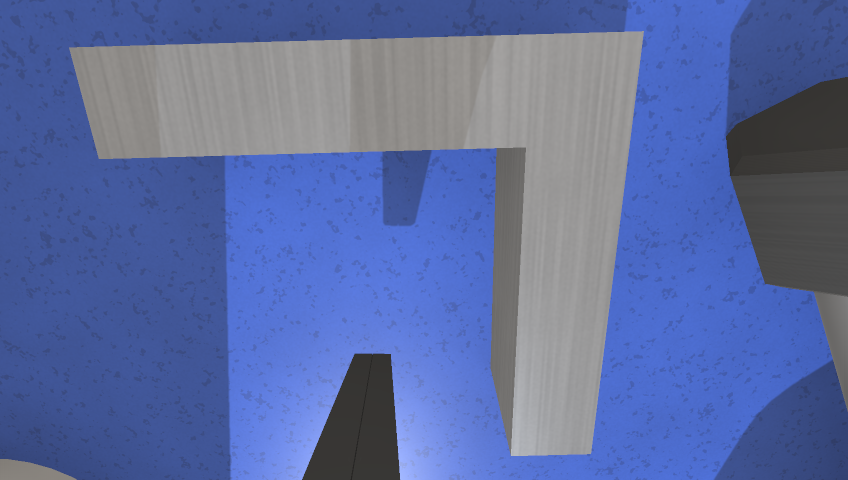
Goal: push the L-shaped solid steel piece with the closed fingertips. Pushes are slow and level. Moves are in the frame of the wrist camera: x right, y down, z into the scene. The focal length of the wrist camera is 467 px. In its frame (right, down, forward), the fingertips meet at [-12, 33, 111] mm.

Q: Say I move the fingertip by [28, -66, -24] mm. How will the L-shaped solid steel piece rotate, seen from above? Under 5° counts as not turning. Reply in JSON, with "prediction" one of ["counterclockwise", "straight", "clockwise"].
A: {"prediction": "straight"}

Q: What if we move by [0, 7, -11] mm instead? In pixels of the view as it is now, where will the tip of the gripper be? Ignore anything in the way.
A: [368, 425]
